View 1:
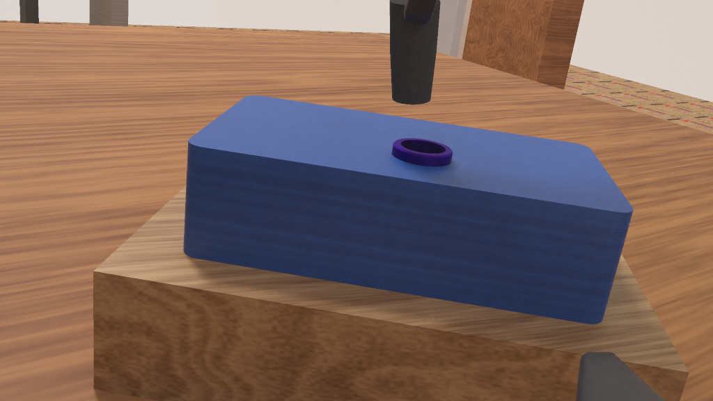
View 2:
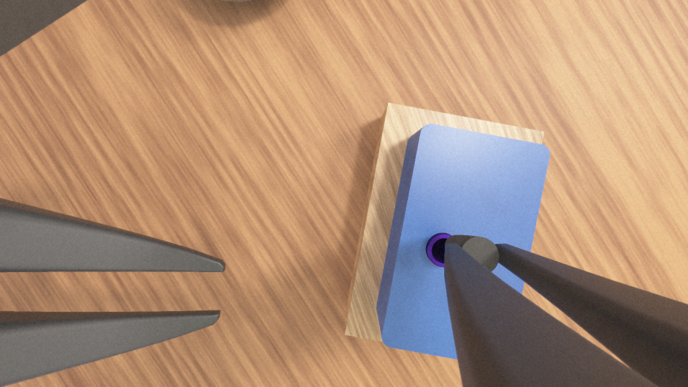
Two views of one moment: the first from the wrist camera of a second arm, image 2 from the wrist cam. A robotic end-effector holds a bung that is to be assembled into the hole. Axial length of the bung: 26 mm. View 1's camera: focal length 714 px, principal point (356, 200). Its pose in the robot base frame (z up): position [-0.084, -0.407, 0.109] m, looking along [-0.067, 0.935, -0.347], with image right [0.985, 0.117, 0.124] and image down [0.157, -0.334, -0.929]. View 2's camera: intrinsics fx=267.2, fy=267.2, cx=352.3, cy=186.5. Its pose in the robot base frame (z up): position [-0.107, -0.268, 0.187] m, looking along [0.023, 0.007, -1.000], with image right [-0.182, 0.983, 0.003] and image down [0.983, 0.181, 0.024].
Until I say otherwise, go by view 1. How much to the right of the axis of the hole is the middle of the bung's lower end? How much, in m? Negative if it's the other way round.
-0.0052
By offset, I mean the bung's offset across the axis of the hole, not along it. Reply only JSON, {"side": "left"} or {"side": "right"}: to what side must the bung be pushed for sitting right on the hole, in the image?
{"side": "right"}
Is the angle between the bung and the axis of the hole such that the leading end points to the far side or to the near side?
far side
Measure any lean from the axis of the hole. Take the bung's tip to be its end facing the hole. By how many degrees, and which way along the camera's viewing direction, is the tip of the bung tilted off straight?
6° away from the camera
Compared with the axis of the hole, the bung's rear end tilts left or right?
left
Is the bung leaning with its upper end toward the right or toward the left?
Its upper end is leaning toward the left.
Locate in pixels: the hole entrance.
(423, 146)
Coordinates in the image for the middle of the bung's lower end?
(411, 98)
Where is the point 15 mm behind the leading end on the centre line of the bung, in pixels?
(413, 42)
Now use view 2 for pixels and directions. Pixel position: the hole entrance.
(444, 250)
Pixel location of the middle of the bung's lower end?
(456, 246)
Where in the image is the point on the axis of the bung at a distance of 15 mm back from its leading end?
(468, 251)
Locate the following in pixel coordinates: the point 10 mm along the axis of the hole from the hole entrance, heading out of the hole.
(452, 256)
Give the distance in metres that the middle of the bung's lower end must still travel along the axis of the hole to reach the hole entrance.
0.0125 m
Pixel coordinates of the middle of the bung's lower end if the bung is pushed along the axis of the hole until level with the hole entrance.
(446, 240)
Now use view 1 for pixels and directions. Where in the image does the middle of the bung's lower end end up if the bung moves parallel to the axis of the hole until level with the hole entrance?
(404, 143)
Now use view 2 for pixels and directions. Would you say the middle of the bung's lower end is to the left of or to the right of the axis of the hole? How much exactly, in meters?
0.0010 m right
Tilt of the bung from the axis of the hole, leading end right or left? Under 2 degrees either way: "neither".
right
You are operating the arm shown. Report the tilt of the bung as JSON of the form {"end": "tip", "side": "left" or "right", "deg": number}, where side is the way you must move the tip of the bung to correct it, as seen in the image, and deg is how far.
{"end": "tip", "side": "left", "deg": 4}
